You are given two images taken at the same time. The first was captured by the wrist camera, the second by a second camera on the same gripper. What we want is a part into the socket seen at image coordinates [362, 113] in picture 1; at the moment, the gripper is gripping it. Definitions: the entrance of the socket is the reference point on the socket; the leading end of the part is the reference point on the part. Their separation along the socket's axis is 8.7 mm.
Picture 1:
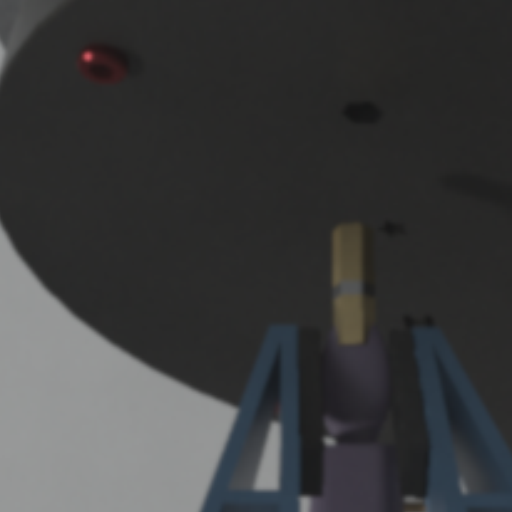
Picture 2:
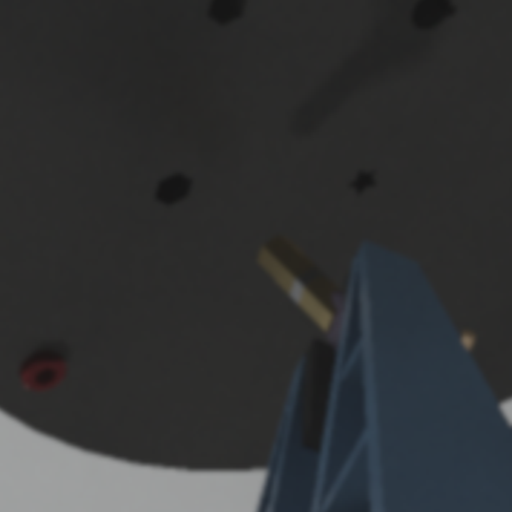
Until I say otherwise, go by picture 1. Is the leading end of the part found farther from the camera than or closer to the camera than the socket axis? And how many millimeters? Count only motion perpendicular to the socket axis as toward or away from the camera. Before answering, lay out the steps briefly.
Picture 1: tip at (353, 228), socket at (362, 113)
Picture 2: tip at (273, 249), socket at (173, 189)
Let g be the gap along the axis, d the offset away from picture 1's camera, and s the offset to the right in picture 1
s ≈ 0.3 mm
In picture 1 it looks 12.0 mm out along the axis: 0.83 g + 0.56 d = 12.0
In picture 2 it looks 6.1 mm across the axis (right is positive): 0.67 d + 0.74 s = 6.1
Solving: g = 8.5 mm, d = 8.8 mm
=> 8.8 mm farther
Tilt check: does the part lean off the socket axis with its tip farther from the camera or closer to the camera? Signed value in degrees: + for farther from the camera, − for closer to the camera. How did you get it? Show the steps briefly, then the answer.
If it were straight, the part would be seen about 61° from end-on
It's seen about 71° from end-on
Its tail end leans 71 - 61 = 10° farther from the camera, so its tip points closer to the camera
=> -10
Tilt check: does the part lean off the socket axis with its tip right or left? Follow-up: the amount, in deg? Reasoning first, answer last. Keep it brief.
Tip at (353, 228)
20 mm back along its center line: (355, 427)
If it were straight, that would be at (333, 414)
The difference has a component of 23.9 px right
At about 10.52 px/mm, that's 23.9 / 10.52 = 2.3 mm
Its tail end leans asin(2.3 / 20) = 7° that way, so its tip points left
=> 7 degrees left
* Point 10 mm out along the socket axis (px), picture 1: (353, 196)
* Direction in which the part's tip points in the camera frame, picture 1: [0.01, -0.86, 0.51]
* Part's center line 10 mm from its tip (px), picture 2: (329, 306)
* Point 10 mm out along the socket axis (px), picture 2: (208, 251)
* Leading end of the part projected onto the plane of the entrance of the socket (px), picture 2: (241, 197)
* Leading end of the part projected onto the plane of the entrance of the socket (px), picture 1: (361, 158)
